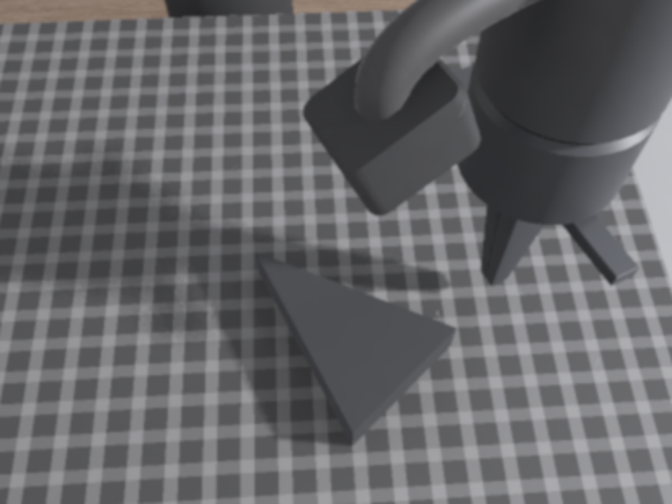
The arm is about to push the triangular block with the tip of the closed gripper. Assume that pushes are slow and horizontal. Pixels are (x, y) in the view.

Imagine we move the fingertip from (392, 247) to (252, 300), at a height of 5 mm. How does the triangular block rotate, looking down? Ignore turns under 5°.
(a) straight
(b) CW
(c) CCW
c
